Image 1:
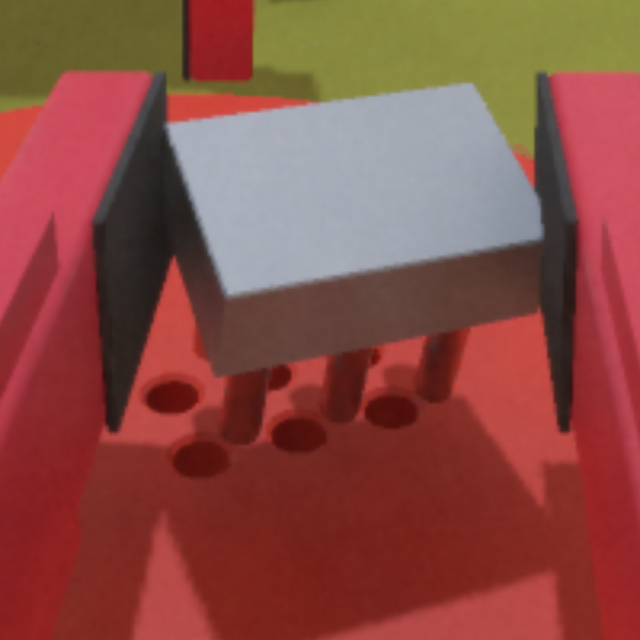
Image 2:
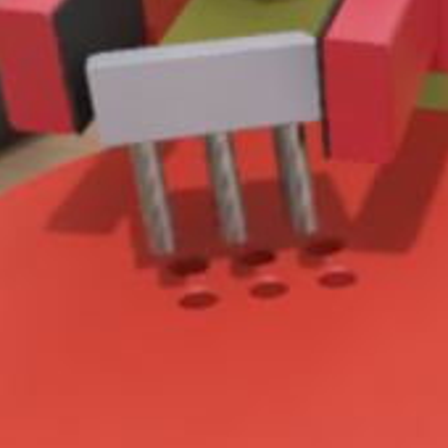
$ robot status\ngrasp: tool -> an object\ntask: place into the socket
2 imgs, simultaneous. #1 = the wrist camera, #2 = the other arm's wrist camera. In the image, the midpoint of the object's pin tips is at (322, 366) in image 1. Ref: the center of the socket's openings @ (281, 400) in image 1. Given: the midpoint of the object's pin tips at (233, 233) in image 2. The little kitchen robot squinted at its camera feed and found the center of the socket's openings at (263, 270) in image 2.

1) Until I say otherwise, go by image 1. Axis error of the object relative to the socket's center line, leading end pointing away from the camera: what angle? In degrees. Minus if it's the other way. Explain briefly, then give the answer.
If it were straight, the object would be seen about 53° from end-on
It's seen about 39° from end-on
Its upper end leans 53 - 39 = 14° nearer to the camera, so its leading end points further from the camera
=> 14

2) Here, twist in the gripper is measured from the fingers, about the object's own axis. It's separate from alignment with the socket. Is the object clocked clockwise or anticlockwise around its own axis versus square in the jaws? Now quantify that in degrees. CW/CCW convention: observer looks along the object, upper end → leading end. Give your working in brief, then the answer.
Across its leading end, its midline runs from (212, 388) to (427, 345)
Square in the fingers, that would run from (208, 354) to (435, 378)
So it's rolled about 21° anticlockwise
=> 21° anticlockwise

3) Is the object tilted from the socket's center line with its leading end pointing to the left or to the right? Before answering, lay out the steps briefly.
Leading end at (322, 366)
30 mm back along its center line: (358, 190)
If it were straight, that would be at (328, 146)
The difference has a component of 30.0 px to the right
At about 9.1 px/mm, that's 30.0 / 9.1 = 3.3 mm
Its upper end leans asin(3.3 / 30) = 6° that way, so its leading end points to the left
=> left

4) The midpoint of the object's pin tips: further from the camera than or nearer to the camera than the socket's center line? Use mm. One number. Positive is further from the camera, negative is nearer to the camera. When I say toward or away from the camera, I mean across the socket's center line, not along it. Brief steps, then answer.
Image 1: leading end at (322, 366), socket at (281, 400)
Image 2: leading end at (233, 233), socket at (263, 270)
Let g be the gap along the axis, d the offset away from image 1's camera, and s the offset to the right in image 1
s ≈ 4.9 mm
In image 1 it looks 3.8 mm out along the axis: 0.79 g + 0.62 d - 0.01 s = 3.8
In image 2 it looks 6.9 mm out along the axis: 0.88 g - 0.46 d + 0.12 s = 6.9
Solving: g = 6.3 mm, d = -1.8 mm
=> -1.8

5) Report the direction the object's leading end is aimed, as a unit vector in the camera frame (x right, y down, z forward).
[-0.17, 0.78, 0.60]

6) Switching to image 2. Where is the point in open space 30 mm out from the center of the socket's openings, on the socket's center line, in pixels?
(243, 111)

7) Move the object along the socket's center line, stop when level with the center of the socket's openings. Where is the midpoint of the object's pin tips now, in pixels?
(237, 265)

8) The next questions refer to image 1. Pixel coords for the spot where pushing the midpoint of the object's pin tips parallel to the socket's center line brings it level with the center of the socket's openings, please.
(321, 409)

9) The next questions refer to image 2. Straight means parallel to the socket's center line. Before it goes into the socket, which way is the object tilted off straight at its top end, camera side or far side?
Far side
